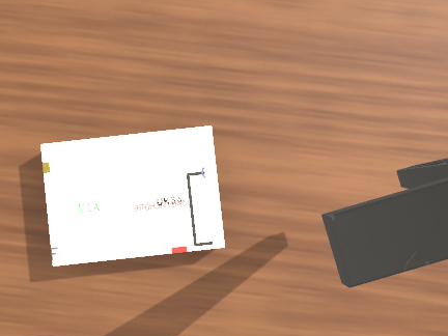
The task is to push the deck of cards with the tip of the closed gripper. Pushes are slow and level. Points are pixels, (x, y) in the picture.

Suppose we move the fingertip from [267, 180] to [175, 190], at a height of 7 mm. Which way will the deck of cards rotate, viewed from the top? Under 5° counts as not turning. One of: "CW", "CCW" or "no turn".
no turn
